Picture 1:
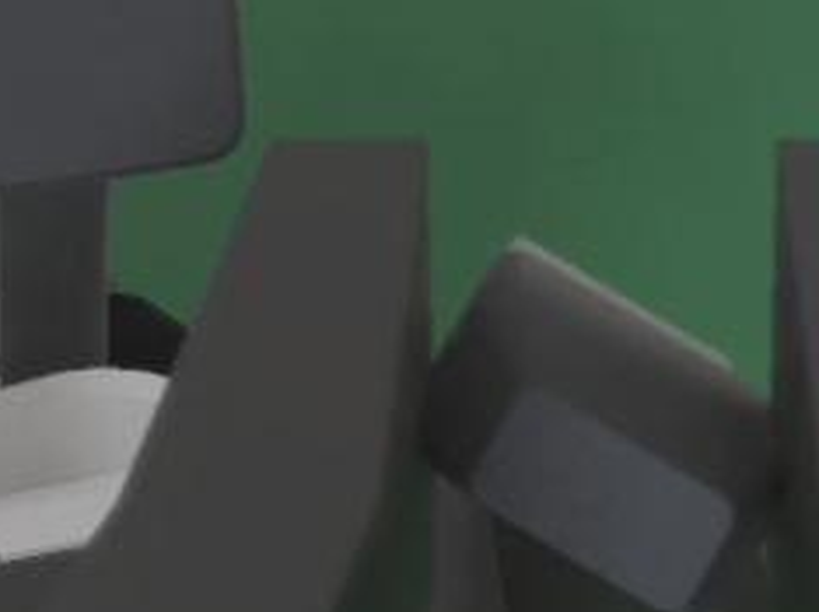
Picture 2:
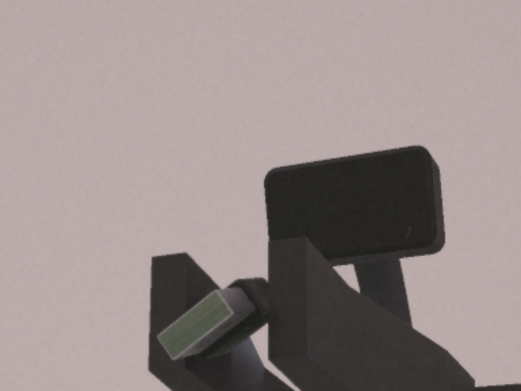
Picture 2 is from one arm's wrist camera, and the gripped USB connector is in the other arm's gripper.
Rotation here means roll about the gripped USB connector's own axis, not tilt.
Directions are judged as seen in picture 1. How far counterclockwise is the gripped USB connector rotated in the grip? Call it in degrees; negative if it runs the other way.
-30
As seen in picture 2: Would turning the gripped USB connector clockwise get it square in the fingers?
Yes
